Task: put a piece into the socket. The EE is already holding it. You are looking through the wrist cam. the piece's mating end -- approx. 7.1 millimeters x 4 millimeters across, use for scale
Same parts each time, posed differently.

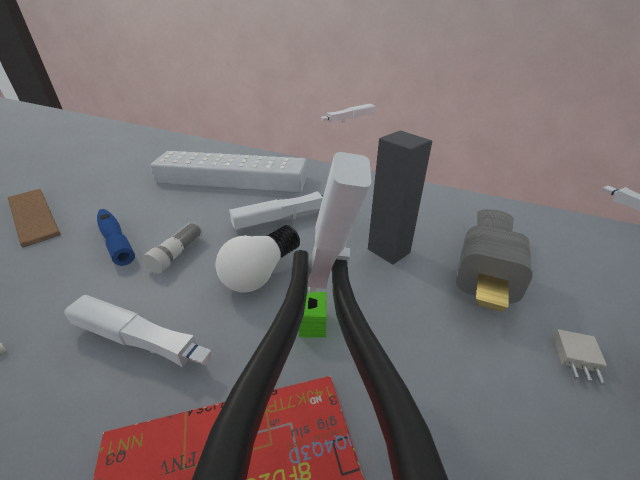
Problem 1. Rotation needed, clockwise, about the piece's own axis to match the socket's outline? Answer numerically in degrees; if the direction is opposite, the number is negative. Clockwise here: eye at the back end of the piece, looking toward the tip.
1.4
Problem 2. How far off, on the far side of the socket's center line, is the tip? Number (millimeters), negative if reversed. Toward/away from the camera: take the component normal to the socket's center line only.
0.0
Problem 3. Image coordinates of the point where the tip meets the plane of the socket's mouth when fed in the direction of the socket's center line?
[312, 303]
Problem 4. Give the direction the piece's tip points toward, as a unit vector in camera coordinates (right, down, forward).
[-0.17, 0.56, 0.81]

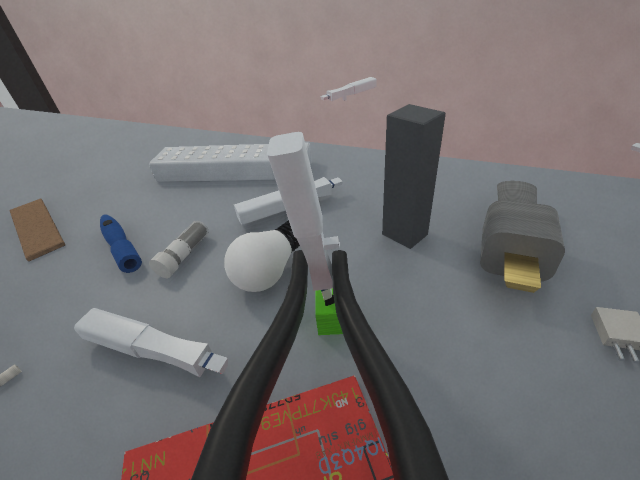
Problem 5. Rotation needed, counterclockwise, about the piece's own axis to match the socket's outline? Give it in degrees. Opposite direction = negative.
0.0
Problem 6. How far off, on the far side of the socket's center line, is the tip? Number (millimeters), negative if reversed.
1.5
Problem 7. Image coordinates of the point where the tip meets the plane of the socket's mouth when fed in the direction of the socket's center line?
[328, 297]
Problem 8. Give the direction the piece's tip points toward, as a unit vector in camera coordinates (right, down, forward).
[0.19, 0.71, 0.68]

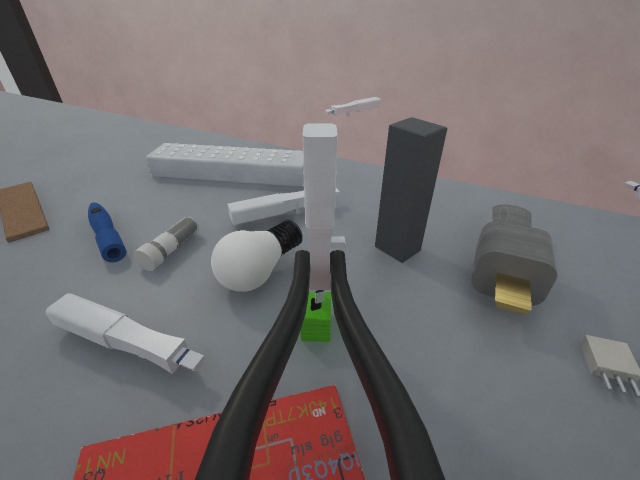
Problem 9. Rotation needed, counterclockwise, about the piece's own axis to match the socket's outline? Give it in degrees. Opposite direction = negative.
-2.0
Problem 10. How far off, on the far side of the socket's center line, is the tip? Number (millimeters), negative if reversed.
3.8
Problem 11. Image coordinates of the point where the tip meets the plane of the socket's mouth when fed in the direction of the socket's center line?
[319, 298]
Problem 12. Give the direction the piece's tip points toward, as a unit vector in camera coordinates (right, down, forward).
[0.00, 0.80, 0.60]

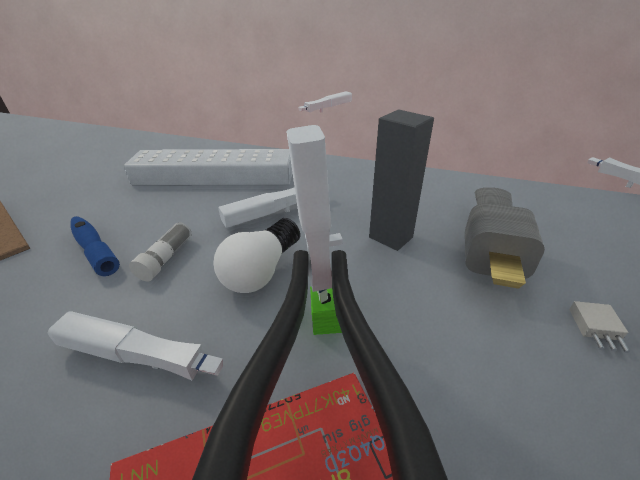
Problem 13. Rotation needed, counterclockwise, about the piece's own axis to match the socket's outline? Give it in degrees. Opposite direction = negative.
-6.7
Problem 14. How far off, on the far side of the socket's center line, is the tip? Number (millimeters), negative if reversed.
0.2
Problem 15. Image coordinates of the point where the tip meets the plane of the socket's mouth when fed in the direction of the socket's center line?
[323, 297]
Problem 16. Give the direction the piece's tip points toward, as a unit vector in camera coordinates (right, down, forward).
[0.08, 0.77, 0.63]

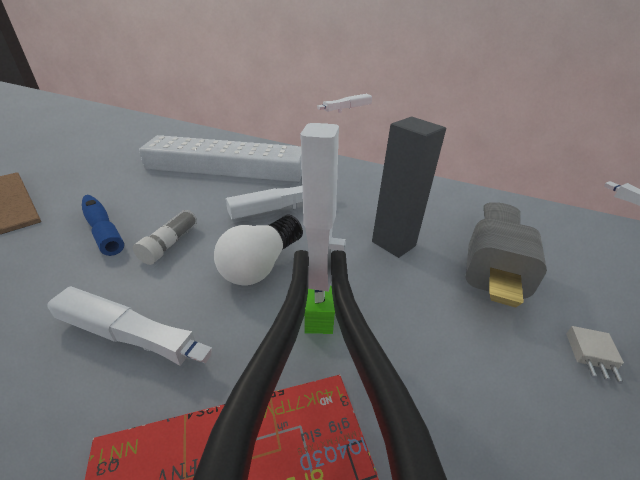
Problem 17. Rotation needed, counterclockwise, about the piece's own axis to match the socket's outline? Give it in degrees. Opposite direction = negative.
11.3
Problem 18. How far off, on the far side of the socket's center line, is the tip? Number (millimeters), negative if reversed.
-1.3
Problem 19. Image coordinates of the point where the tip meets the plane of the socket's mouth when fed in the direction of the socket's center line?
[320, 299]
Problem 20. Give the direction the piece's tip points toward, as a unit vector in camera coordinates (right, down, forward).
[0.00, 0.80, 0.60]

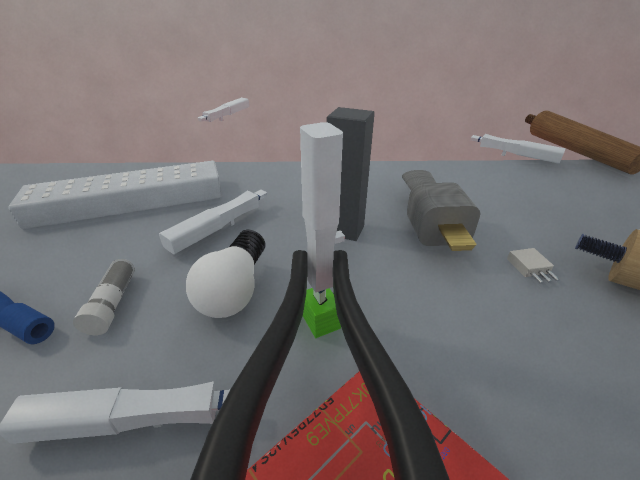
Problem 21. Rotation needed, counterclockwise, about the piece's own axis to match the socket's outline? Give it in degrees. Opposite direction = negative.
0.0
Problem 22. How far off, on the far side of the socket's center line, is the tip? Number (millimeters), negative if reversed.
-0.1
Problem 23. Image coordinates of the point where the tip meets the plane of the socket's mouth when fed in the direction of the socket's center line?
[320, 298]
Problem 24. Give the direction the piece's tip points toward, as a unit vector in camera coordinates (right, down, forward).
[0.00, 0.80, 0.59]

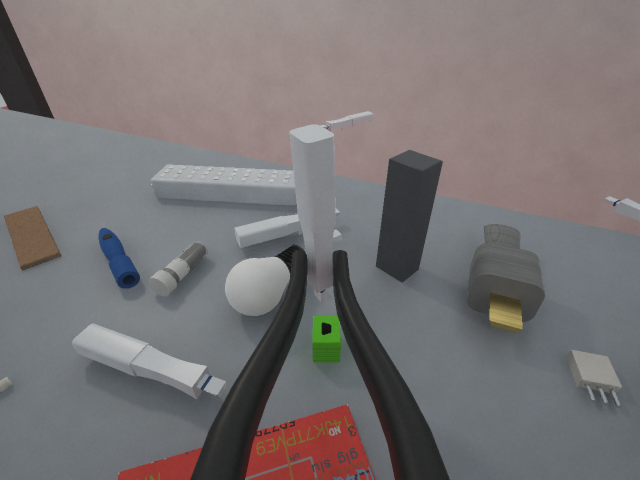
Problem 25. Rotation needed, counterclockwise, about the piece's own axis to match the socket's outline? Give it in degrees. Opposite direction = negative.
-30.9
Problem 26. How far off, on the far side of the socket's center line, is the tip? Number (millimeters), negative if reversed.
2.8
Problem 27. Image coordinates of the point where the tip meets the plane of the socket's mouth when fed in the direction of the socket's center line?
[321, 324]
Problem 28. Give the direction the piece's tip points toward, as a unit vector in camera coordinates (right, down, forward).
[0.04, 0.78, 0.63]

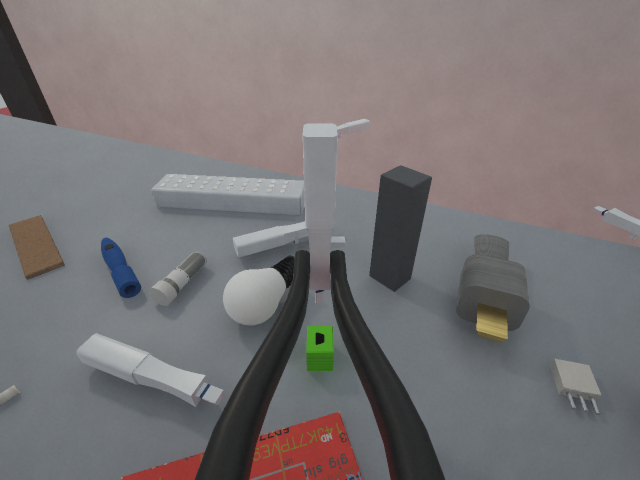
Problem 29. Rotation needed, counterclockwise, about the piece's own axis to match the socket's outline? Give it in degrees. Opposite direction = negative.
0.0
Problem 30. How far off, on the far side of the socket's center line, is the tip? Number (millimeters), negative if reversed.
0.0
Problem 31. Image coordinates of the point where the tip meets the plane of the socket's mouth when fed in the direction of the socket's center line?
[320, 338]
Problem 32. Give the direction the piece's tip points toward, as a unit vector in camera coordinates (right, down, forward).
[0.00, 0.80, 0.60]
